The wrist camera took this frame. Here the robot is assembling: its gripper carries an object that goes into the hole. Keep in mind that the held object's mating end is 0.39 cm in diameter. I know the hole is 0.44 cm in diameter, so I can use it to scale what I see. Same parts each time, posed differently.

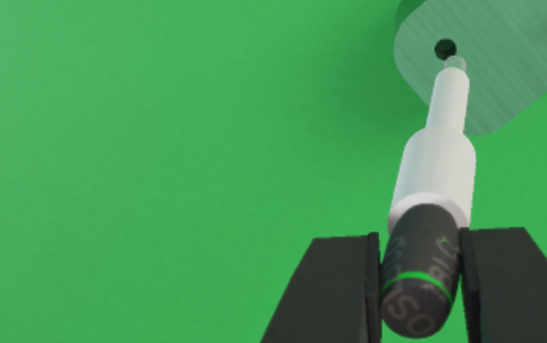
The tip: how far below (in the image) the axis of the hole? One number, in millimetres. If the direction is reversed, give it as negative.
-0.9
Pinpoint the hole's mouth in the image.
(445, 49)
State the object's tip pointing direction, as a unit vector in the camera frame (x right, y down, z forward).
[0.10, -0.55, 0.83]
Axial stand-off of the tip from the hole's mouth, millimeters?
Unclear from nearly end-on: roughly 0 to 20 mm. A look from the side would settle it.

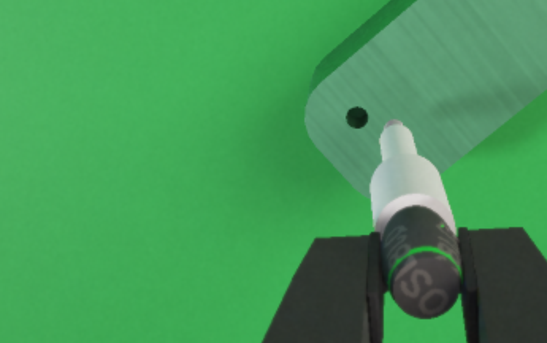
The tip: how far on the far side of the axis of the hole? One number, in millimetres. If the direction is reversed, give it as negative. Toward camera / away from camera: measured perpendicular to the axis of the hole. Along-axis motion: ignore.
0.3
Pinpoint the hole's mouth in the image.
(357, 117)
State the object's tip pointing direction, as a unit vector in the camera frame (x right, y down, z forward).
[-0.08, -0.36, 0.93]
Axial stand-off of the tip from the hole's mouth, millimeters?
8.3 mm

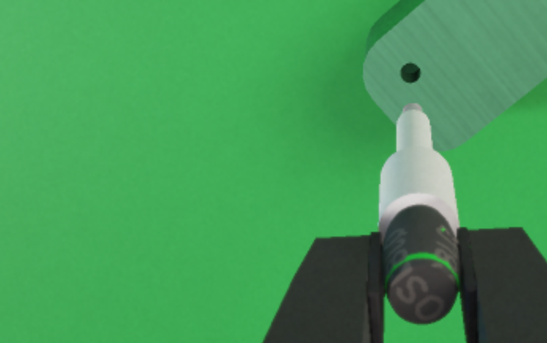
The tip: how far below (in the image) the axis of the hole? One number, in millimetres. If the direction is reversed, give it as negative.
0.0
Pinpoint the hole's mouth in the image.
(410, 73)
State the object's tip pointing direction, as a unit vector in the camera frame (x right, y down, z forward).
[-0.03, -0.41, 0.91]
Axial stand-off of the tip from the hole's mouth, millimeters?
Unclear from nearly end-on: roughly 12 to 34 mm. A look from the side would settle it.

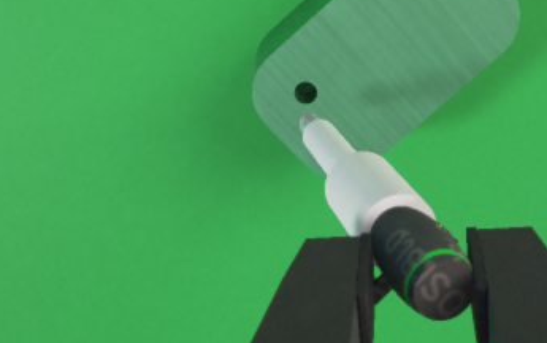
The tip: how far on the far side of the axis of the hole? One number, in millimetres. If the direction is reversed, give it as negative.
2.9
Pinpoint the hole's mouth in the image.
(305, 92)
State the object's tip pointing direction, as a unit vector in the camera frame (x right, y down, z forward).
[-0.32, -0.37, 0.87]
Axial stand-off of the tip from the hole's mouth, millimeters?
10.3 mm

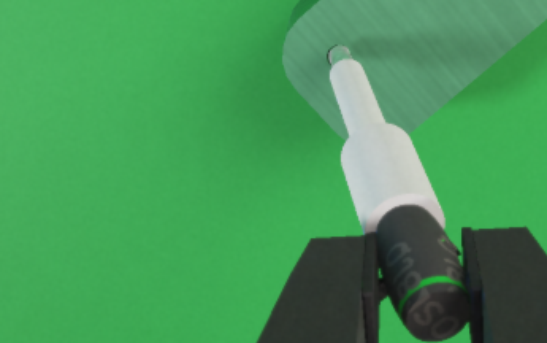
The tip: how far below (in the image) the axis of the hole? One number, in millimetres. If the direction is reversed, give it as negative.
-1.1
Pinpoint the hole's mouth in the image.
(338, 56)
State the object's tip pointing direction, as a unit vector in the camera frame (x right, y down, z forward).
[-0.23, -0.57, 0.79]
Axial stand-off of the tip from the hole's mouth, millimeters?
Unclear from nearly end-on: roughly 0 to 8 mm. A look from the side would settle it.

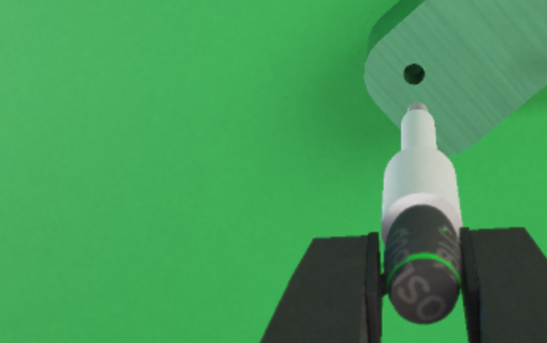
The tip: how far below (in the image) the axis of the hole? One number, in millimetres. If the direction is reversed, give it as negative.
2.0
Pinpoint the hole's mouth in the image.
(414, 74)
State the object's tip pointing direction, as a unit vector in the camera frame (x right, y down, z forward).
[-0.02, -0.41, 0.91]
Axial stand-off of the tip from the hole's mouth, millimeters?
Unclear from nearly end-on: roughly 4 to 25 mm. A look from the side would settle it.

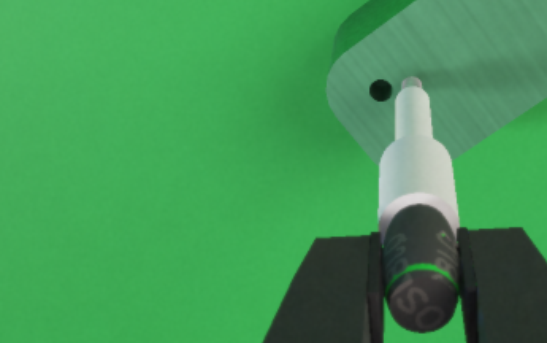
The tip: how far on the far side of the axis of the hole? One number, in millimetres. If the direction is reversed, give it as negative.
-1.7
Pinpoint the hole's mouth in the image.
(380, 90)
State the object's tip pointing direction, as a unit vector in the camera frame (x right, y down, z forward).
[-0.03, -0.49, 0.87]
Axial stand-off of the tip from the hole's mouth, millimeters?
2.0 mm

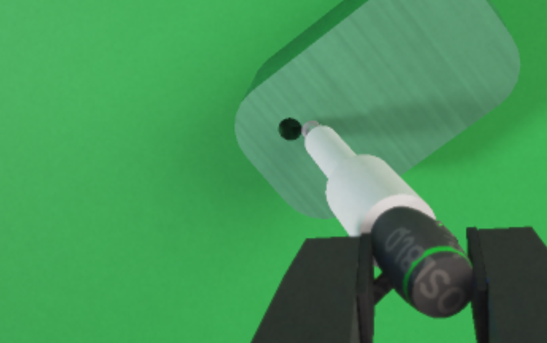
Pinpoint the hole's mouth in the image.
(290, 129)
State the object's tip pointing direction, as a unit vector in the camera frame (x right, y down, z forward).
[-0.32, -0.35, 0.88]
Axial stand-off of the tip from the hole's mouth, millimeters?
0.7 mm
